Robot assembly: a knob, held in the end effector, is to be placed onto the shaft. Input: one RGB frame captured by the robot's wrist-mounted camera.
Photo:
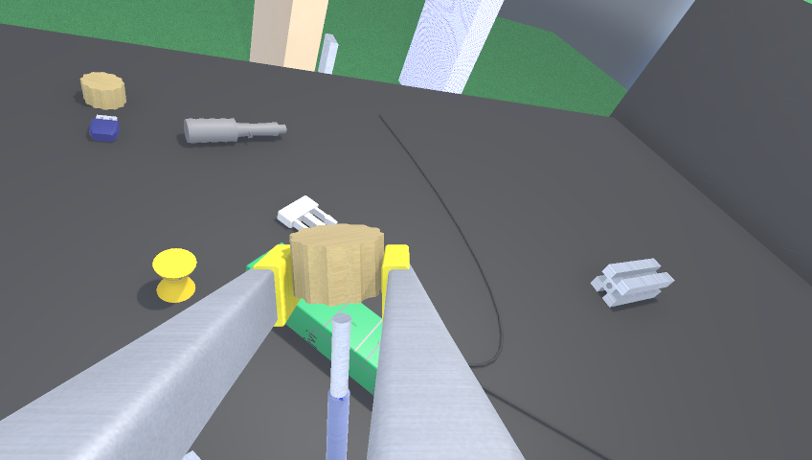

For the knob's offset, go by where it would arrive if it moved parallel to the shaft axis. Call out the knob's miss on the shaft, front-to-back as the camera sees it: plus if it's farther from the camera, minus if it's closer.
-7 mm

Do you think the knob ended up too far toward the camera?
Yes

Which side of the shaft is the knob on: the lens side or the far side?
the lens side

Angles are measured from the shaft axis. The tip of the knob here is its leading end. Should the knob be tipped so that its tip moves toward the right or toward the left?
Its tip should move toward the left.

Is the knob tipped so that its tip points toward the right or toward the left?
Its tip points toward the right.

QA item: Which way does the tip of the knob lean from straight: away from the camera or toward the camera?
The tip leans 7° toward the camera.

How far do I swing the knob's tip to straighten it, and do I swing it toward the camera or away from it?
7°, away from the camera

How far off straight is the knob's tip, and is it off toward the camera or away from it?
7°, toward the camera

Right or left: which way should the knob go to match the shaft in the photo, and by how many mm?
Right, 1 mm

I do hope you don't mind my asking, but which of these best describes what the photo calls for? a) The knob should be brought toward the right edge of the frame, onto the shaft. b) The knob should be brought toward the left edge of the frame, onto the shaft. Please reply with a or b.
a

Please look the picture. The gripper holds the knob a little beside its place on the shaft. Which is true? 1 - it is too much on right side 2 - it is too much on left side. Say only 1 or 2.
2
